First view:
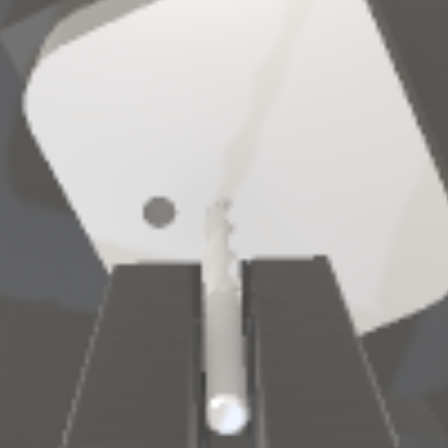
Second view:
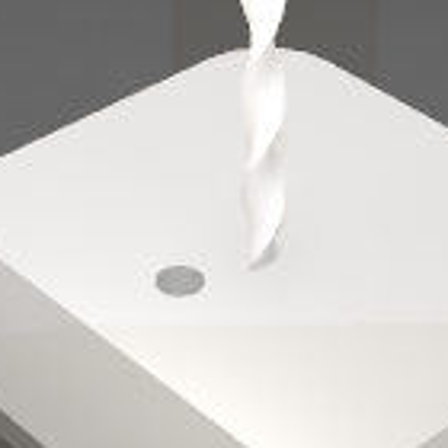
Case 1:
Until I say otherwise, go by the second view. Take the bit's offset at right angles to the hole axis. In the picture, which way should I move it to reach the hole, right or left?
left
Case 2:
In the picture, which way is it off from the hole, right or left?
right
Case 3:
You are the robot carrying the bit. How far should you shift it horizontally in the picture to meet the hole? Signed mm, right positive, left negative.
-7.7 mm
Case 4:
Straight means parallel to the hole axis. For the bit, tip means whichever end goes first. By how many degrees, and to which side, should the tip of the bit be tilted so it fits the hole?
1.5° to the left
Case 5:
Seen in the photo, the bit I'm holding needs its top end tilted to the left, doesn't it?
No
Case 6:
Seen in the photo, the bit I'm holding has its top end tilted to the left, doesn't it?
Yes
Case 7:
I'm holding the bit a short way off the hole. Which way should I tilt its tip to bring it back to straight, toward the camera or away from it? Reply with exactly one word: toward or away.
away
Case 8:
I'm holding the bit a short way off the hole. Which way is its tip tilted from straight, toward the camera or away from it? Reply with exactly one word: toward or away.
toward
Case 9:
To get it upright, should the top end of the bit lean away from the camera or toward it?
toward
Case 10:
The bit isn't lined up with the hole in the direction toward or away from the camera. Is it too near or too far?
Too far
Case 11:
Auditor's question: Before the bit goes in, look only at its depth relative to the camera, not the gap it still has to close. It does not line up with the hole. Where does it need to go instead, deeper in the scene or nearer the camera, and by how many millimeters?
Nearer the camera, 3.2 mm
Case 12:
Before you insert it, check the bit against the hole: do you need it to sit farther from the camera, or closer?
Closer
